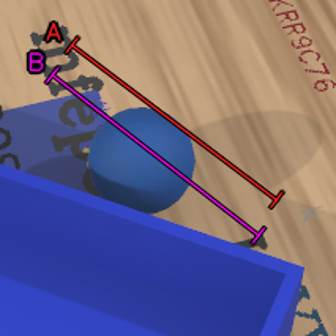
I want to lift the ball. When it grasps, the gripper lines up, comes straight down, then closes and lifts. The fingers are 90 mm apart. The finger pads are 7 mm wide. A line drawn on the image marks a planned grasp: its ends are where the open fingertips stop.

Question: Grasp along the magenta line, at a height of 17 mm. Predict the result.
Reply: It's held firmly, and lifts cleanly.
